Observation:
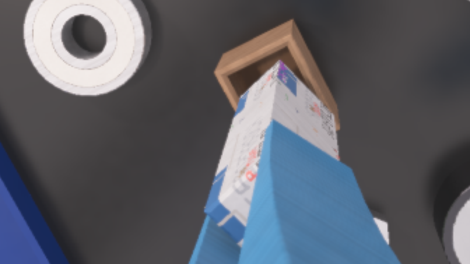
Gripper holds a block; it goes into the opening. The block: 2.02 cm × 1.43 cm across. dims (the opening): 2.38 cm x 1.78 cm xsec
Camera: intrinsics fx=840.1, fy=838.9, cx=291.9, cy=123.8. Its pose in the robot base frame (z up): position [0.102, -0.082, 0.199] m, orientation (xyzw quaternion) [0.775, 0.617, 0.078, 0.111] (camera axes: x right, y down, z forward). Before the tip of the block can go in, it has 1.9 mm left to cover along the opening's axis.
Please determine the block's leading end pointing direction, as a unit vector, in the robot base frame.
[0.00, 0.00, -1.00]
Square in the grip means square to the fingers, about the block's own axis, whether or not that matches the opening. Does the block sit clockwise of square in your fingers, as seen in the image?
Yes
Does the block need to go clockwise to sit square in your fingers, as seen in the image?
No
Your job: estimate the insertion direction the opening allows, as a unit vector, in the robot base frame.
[0.00, 0.00, -1.00]
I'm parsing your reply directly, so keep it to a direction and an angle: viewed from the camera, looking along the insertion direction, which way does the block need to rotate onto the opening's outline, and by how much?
clockwise 17°
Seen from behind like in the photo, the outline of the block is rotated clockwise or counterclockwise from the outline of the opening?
counterclockwise
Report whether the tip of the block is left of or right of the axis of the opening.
Right
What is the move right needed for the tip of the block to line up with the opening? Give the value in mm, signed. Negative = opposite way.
-2.6
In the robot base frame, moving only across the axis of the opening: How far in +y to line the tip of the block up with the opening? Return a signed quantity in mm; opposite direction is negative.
-2.4
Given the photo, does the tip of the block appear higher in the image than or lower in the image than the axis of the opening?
Lower
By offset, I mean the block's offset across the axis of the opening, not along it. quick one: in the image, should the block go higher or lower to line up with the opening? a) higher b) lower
a
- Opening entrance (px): [277, 101]
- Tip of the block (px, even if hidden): [287, 105]
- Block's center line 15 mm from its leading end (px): [285, 120]
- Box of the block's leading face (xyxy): [244, 63, 329, 146]
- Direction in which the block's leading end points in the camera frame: [0.02, -0.27, 0.96]
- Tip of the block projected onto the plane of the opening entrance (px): [287, 103]
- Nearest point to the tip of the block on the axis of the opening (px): [277, 103]
